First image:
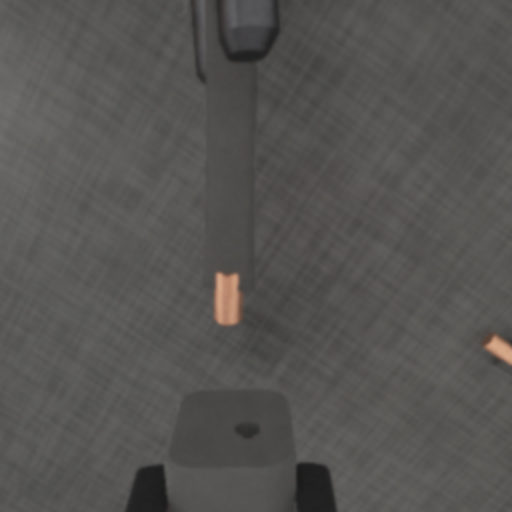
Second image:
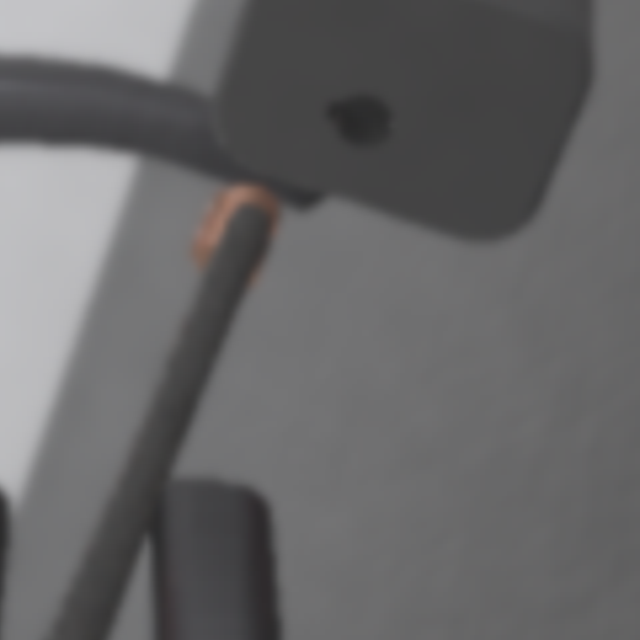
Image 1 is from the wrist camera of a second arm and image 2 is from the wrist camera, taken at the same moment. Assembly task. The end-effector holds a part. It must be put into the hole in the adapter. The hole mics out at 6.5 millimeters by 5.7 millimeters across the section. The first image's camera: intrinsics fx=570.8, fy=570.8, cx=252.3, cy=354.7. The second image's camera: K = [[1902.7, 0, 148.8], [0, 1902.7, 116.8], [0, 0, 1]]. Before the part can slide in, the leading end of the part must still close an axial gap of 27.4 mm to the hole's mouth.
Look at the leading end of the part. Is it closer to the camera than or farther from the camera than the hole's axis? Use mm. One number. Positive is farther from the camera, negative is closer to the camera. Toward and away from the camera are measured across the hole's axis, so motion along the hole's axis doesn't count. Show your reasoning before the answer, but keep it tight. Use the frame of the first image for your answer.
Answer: The first image: tip at [228, 318], hole at [248, 428]
The second image: tip at [252, 210], hole at [363, 121]
Let g be the gap along the axis, d the offset away from the first image's camera, and s the offset to the right in the first image
s ≈ -3.0 mm
In the first image it looks 19.5 mm out along the axis: 0.85 g + 0.52 d + 0.01 s = 19.5
In the second image it looks -7.1 mm across the axis (right is positive): 1.0 d - 0.06 s = -7.1
Solving: g = 27.4 mm, d = -7.3 mm
Answer: -7.3
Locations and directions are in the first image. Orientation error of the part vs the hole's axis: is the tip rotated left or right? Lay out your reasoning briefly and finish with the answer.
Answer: Tip at [228, 318]
30 mm back along its center line: [231, 139]
If it were straight, that would be at [221, 138]
The difference has a component of 10.0 px right
At about 6.44 px/mm, that's 10.0 / 6.44 = 1.6 mm
Its tail end leans asin(1.6 / 30) = 3° that way, so its tip points left
Answer: left
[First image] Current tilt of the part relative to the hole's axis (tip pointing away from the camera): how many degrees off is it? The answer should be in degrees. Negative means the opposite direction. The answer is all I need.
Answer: 2
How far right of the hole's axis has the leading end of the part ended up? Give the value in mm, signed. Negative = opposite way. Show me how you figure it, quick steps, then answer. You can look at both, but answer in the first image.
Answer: Tip at [228, 318], hole at [248, 428]
Gap along the axis ≈ 27.4 mm
Pushed straight in, it lands at [233, 449]
Its miss has a component of 15.0 px left
Scale that way ≈ 4.92 px/mm
Offset = 15.0 / 4.92 = 3.0 mm
Answer: -3.0
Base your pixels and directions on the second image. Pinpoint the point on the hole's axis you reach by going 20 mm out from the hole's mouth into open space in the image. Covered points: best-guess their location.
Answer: [339, 223]
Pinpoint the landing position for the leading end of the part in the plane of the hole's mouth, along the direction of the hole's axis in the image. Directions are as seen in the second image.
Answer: [298, 71]
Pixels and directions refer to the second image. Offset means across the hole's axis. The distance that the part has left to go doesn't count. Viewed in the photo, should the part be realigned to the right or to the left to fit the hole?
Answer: Right
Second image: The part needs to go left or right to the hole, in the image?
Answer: Right
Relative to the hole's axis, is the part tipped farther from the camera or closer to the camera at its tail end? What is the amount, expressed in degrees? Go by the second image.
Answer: farther, 3°
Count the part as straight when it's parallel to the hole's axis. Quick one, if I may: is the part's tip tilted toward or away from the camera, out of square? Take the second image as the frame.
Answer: Toward
